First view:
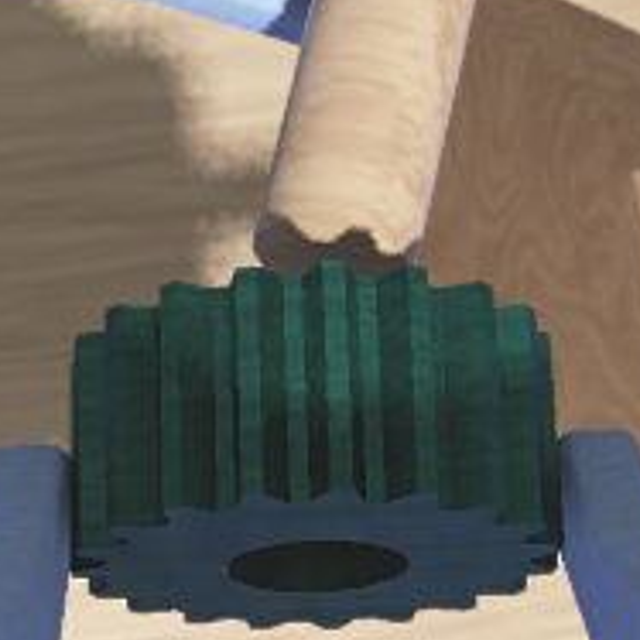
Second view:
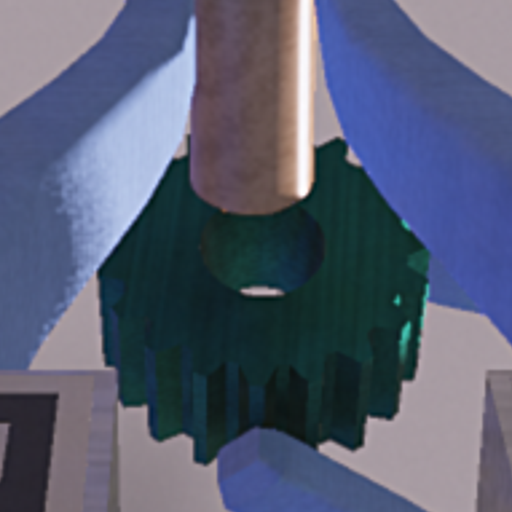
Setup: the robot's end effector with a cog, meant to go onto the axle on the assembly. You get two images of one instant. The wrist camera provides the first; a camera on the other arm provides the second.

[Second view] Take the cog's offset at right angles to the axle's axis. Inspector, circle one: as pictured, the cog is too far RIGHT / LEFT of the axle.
Right
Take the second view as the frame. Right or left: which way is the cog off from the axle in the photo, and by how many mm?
Right, 1.2 mm
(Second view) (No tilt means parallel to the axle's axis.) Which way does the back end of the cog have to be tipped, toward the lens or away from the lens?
Toward the lens
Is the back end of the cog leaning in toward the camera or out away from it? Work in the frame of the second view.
away
